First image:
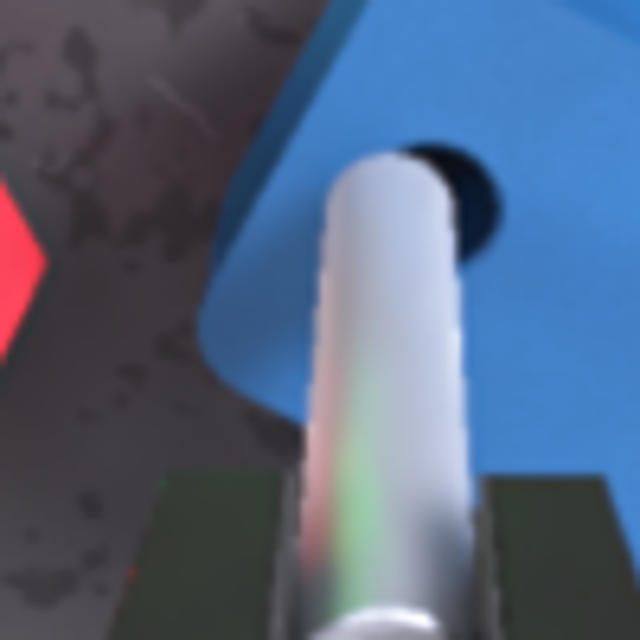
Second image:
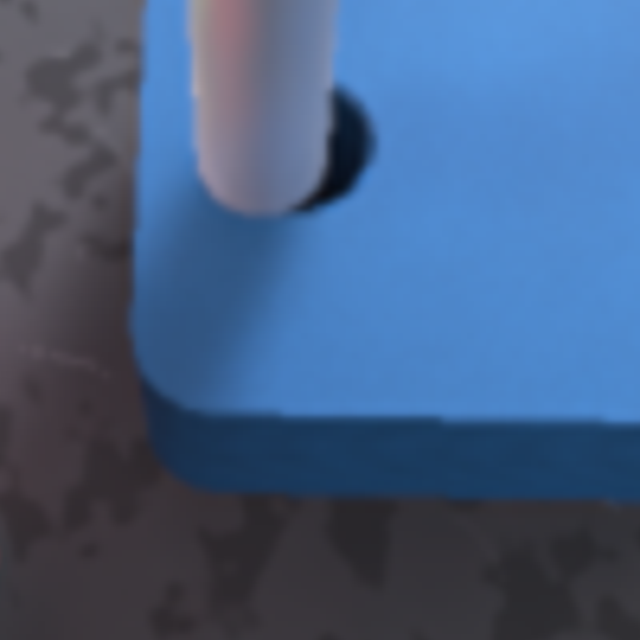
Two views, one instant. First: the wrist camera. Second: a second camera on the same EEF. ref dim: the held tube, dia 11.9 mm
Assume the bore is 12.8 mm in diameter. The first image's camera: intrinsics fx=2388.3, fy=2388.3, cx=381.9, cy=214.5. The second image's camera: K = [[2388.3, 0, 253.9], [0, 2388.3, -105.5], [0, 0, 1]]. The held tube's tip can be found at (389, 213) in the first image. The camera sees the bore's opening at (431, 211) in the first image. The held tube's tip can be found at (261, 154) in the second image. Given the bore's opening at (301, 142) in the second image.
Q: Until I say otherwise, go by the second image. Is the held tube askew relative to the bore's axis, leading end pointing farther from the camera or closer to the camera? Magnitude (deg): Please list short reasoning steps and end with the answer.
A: If it were straight, the held tube would be seen about 20° from end-on
It's seen about 20° from end-on
Its back end leans 20 - 20 = 0°
Final answer: 0°
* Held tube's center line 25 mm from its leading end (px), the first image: (388, 312)
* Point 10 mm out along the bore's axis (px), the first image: (433, 247)
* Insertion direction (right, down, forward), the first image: [0.01, -0.33, 0.94]
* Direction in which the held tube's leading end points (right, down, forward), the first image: [0.01, -0.33, 0.94]
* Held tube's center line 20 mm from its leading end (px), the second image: (262, 72)
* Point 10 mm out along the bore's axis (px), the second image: (303, 103)
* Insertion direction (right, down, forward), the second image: [0.00, 0.44, 0.90]
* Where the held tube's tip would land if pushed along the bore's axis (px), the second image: (261, 159)
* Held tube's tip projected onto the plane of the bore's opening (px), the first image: (389, 208)

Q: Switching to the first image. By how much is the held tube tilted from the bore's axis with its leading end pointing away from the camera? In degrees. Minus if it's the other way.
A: 0
